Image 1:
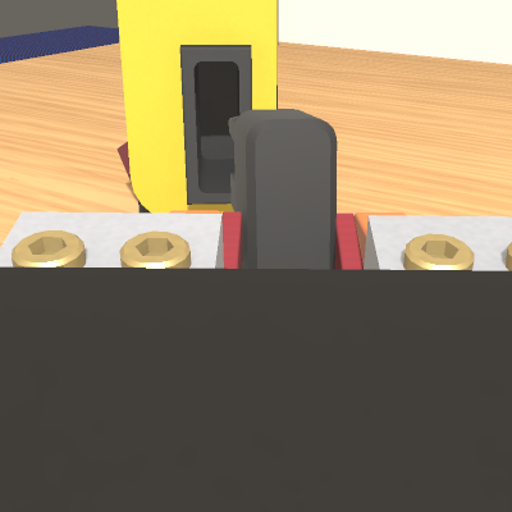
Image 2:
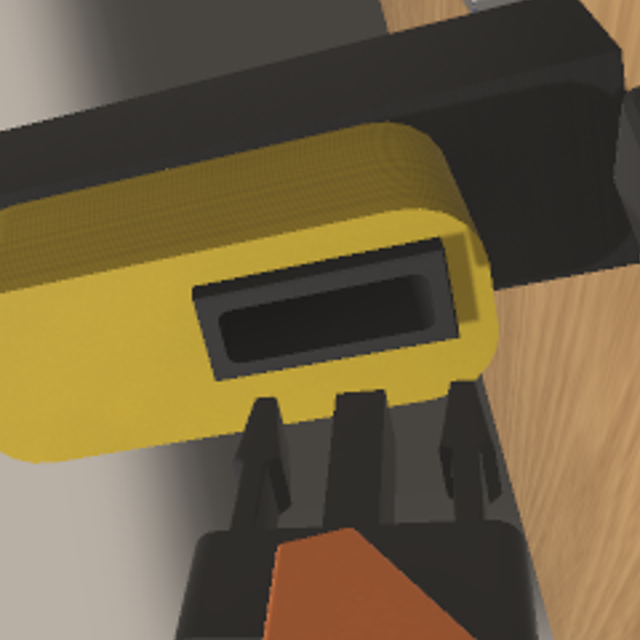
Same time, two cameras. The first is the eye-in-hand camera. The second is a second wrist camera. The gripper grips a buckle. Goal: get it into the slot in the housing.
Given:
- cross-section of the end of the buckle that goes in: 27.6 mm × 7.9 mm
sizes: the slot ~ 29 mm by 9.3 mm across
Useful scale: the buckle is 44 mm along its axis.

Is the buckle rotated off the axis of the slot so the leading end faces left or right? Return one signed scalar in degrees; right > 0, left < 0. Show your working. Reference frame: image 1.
Leading end at (252, 187)
30 mm back along its center line: (277, 226)
If it were straight, that would be at (261, 258)
The difference has a component of 17.4 px right
At about 7.16 px/mm, that's 17.4 / 7.16 = 2.4 mm
Its tail end leans asin(2.4 / 30) = 5° that way, so its leading end points left
Answer: -5

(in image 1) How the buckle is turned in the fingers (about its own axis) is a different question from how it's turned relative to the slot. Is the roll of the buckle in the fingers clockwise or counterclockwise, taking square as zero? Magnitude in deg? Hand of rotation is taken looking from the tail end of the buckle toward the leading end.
Counterclockwise, 1°

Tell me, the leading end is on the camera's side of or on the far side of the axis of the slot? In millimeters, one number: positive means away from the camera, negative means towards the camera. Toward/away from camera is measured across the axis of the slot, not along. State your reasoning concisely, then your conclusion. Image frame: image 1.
Image 1: leading end at (252, 187), slot at (218, 129)
Image 2: leading end at (366, 417), slot at (325, 320)
Let g be the gap along the axis, d the offset away from image 1's camera, and s the offset to the right in image 1
s ≈ 6.1 mm
In image 1 it looks 10.1 mm out along the axis: 0.25 g + 0.96 d - 0.07 s = 10.1
In image 2 it looks 12.0 mm out along the axis: 0.55 g - 0.05 d - 0.83 s = 12.0
Solving: g = 31.3 mm, d = 2.8 mm
Answer: 2.8

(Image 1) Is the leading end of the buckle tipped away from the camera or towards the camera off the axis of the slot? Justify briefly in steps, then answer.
Leading end at (252, 187)
30 mm back along its center line: (277, 226)
If it were straight, that would be at (261, 258)
The difference has a component of 29.8 px towards the camera
At about 6.57 px/mm, that's 29.8 / 6.57 = 4.5 mm
Its tail end leans asin(4.5 / 30) = 9° that way, so its leading end points away from the camera
Answer: Away
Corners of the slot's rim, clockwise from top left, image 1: (193, 61), (238, 61), (240, 192), (198, 193)
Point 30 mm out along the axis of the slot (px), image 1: (217, 172)
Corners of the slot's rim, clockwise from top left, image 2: (215, 313), (427, 271), (437, 327), (229, 365)
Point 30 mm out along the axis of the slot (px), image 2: (352, 454)
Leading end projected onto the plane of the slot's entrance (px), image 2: (335, 280)
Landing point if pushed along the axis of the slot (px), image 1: (247, 140)

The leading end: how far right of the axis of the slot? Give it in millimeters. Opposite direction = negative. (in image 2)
2.4

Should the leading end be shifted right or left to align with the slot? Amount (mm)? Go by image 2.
Left, 2.4 mm
